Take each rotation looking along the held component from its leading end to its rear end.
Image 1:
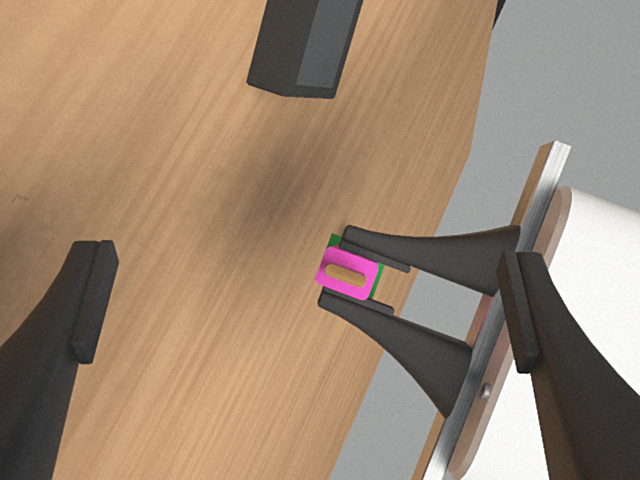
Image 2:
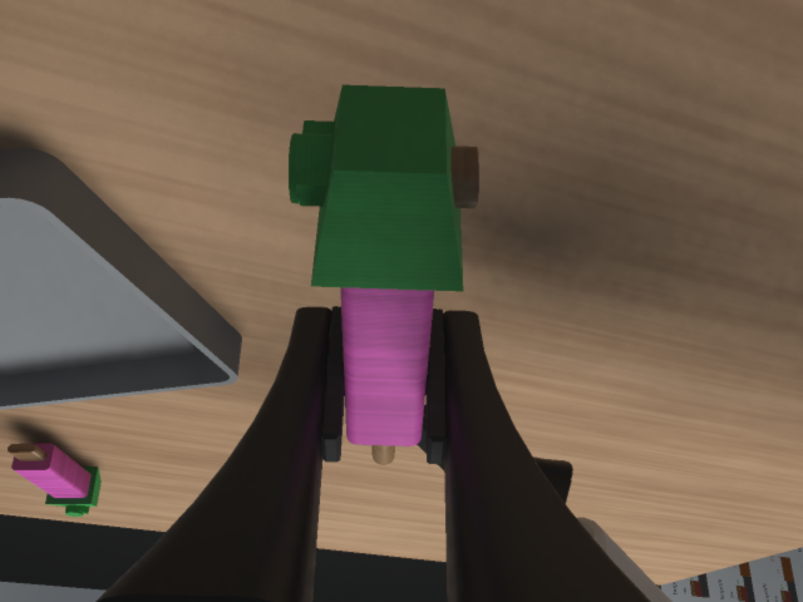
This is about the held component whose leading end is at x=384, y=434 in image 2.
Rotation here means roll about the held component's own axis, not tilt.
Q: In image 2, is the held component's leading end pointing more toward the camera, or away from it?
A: Away
